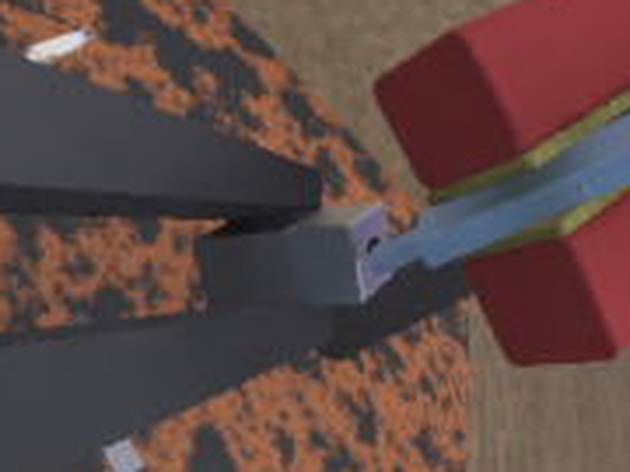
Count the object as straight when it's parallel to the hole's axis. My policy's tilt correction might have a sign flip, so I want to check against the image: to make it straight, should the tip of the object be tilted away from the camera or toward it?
The tip should be tilted toward the camera.
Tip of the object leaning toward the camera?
No
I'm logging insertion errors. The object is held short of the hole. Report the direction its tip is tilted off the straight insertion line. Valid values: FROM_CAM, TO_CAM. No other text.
FROM_CAM
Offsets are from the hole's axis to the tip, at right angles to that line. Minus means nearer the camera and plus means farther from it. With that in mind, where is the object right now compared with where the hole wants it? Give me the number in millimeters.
-6 mm
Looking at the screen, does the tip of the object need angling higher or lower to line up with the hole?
Higher
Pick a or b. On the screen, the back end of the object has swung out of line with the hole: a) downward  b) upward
b
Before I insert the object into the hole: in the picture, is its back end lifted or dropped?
Lifted
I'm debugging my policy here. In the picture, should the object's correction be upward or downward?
Upward
